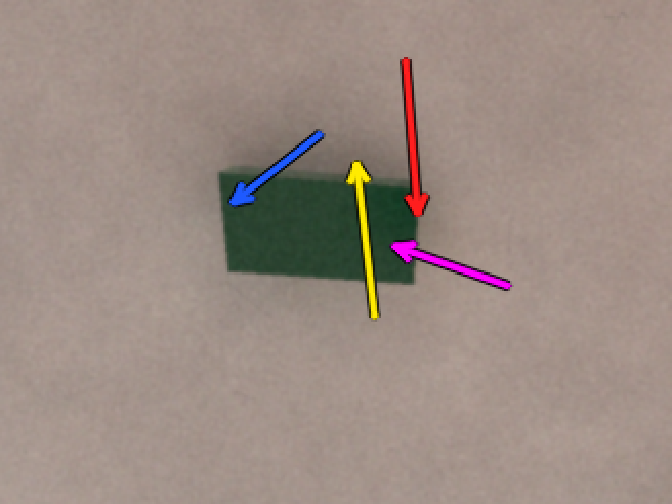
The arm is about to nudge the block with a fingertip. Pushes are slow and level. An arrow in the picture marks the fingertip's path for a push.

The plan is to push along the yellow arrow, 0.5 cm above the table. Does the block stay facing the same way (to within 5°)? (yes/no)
no
